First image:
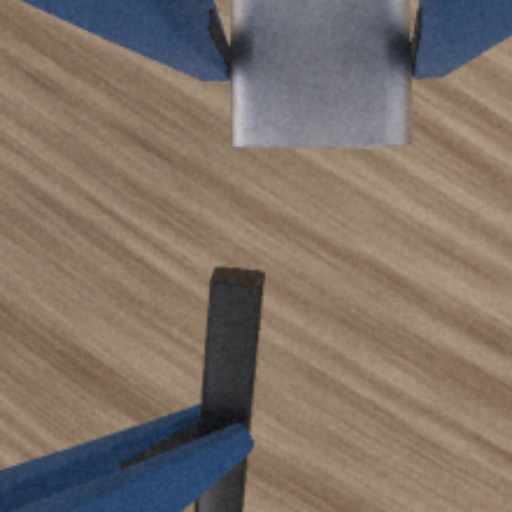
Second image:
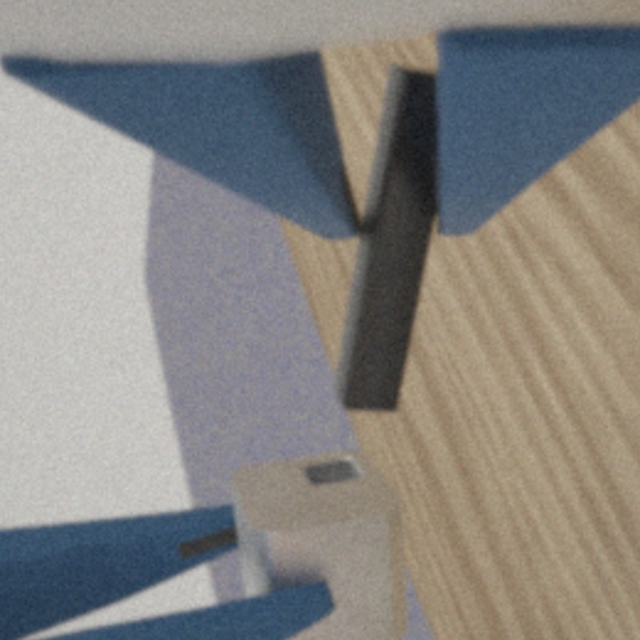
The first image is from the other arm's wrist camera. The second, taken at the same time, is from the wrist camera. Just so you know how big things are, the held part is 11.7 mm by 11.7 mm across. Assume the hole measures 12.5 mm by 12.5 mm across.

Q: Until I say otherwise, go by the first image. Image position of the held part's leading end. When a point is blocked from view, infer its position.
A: (238, 276)
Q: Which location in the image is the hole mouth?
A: (360, 147)
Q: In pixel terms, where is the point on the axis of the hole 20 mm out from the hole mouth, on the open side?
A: (361, 239)
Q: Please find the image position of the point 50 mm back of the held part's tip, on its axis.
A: (222, 468)
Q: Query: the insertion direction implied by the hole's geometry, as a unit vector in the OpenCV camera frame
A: [-0.01, -1.00, 0.08]
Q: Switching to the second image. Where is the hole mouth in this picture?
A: (331, 470)
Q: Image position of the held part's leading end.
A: (364, 399)
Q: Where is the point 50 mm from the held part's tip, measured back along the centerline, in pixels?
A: (408, 162)
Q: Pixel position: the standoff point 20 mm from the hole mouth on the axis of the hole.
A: (326, 394)
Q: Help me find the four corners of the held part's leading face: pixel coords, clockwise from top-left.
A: (331, 385), (384, 388), (398, 413), (343, 411)
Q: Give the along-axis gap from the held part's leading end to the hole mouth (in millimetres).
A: 28.2 mm
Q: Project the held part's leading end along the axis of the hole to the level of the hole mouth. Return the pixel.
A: (371, 519)
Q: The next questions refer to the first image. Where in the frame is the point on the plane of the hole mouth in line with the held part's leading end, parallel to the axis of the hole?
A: (236, 148)
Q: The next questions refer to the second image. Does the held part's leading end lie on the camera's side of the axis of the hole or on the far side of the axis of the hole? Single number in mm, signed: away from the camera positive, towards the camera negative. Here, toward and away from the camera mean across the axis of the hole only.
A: -25.9
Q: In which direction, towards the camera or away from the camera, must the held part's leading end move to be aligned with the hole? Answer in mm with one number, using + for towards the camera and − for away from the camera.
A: -25.9
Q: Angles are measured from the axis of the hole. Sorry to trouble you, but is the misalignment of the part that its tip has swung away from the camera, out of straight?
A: Yes
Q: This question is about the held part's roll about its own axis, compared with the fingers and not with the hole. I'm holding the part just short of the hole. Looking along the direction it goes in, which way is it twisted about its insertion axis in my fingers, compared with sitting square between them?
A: Counterclockwise
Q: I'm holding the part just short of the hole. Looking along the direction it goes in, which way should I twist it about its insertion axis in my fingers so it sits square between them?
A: Clockwise
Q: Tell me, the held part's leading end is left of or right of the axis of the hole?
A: right
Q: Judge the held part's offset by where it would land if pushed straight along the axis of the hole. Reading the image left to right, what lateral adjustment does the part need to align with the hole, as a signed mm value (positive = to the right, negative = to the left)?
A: -8.4 mm
